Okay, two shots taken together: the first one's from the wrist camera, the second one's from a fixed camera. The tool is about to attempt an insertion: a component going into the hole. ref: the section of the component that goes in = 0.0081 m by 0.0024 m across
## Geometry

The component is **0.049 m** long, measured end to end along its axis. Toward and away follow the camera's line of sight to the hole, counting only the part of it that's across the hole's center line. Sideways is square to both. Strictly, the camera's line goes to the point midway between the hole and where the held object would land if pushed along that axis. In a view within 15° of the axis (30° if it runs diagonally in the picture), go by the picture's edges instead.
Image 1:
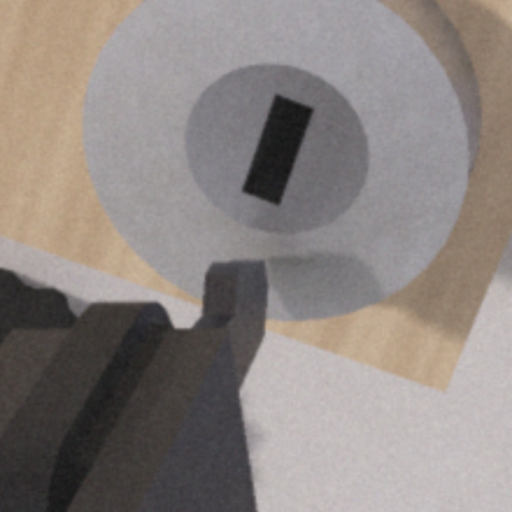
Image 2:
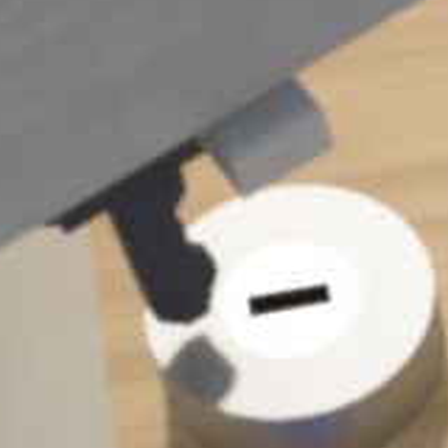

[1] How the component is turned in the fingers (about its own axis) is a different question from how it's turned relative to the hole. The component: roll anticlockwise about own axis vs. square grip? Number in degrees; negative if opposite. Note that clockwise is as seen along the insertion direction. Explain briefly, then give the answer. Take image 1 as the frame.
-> Across its tip, its midline runs from [235, 273] to [266, 272]
Square in the fingers, that would run from [235, 273] to [266, 272]
So it's rolled about 0°
Answer: 0
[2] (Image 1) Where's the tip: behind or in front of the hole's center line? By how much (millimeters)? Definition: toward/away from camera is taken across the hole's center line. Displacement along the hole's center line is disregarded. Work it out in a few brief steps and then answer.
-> Image 1: tip at [251, 273], hole at [277, 150]
Image 2: tip at [194, 312], hole at [289, 299]
Let g be the gap along the axis, d the offset away from image 1's camera, and s the offset to the right in image 1
s ≈ 2.8 mm
In image 1 it looks 9.4 mm out along the axis: 0.4 g + 0.92 d - 0.02 s = 9.4
In image 2 it looks 1.2 mm out along the axis: 0.61 g + 0.18 d - 0.77 s = 1.2
Solving: g = 2.8 mm, d = 9.0 mm
Answer: Behind, 9.0 mm
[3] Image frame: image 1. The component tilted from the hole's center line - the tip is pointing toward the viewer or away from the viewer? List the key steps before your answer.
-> If it were straight, the component would be seen about 27° from end-on
It's seen about 31° from end-on
Its tail end leans 31 - 27 = 4° away from the viewer, so its tip points toward the viewer
Answer: Toward
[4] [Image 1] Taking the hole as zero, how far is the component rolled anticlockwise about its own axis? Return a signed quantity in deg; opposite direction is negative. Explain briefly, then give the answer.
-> Across its tip, its midline runs from [235, 273] to [266, 272]
Matched to the hole, that would run from [236, 267] to [266, 278]
So it's rolled about 24° anticlockwise
Answer: +24
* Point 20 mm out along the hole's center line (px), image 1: [218, 250]
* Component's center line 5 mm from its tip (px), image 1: [236, 302]
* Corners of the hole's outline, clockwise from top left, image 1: [275, 93], [314, 108], [279, 205], [241, 191]
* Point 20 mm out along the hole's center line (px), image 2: [257, 179]
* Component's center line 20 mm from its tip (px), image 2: [146, 193]
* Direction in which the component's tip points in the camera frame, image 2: [0.09, 0.53, 0.84]
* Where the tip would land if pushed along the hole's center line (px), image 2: [198, 327]
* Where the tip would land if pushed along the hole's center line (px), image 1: [258, 259]
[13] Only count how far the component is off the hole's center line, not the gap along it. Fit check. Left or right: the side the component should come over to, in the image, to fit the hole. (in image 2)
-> Right
